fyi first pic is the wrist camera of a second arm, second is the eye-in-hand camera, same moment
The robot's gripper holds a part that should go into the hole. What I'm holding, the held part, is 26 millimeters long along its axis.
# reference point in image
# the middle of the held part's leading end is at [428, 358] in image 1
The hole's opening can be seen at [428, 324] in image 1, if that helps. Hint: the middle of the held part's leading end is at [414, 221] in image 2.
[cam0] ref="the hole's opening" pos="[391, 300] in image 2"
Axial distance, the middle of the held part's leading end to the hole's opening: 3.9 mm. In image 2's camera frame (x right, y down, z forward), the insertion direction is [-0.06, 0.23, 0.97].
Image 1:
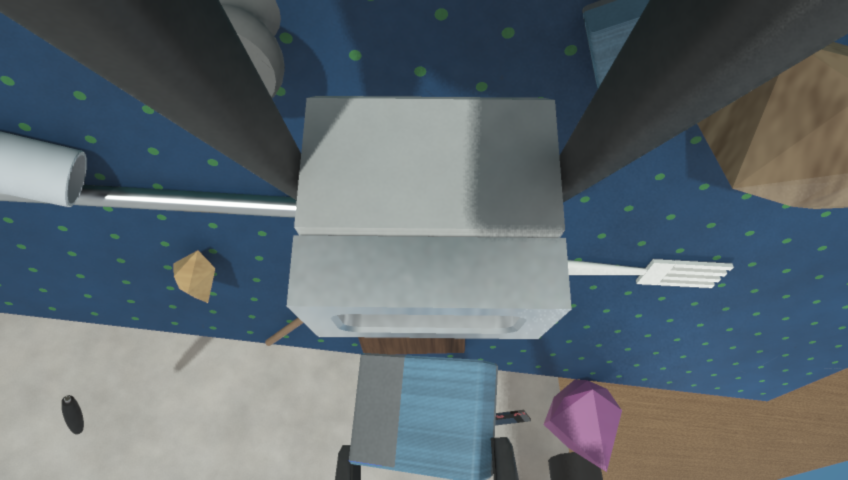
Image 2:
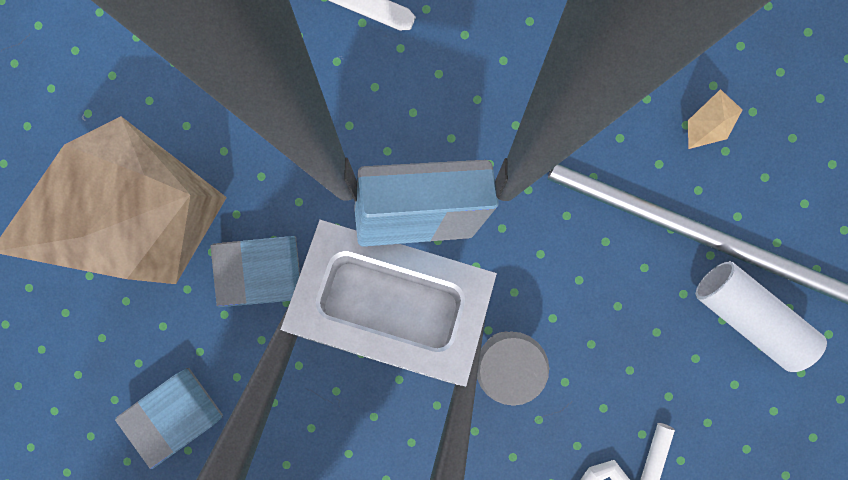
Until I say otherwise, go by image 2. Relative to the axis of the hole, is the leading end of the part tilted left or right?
Left
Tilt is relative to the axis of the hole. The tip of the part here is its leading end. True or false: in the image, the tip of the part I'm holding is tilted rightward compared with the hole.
False
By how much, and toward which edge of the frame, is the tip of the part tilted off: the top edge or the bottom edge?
3.3° toward the bottom edge
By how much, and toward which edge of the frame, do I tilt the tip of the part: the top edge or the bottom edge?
3.3° toward the top edge
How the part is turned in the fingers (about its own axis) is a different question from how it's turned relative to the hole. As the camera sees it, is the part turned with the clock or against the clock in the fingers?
against
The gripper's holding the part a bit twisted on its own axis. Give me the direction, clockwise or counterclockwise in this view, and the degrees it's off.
Counterclockwise, 7.3°
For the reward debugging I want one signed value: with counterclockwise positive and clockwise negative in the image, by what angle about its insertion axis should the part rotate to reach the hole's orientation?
-23.4°
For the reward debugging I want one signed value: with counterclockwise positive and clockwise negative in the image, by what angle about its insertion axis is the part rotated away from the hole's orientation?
23.4°
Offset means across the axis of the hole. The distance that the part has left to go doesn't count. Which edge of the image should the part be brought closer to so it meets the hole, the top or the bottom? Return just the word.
bottom
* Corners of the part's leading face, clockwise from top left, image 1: [361, 352], [482, 360], [496, 363], [383, 356]
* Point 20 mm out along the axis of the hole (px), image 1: [427, 422]
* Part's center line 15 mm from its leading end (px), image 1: [423, 420]
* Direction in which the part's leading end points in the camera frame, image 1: [0.08, -0.96, 0.26]
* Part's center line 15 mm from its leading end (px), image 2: [422, 203]
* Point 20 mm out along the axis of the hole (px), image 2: [391, 291]
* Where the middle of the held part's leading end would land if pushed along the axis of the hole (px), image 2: [414, 224]
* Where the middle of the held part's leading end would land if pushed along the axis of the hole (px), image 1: [428, 342]
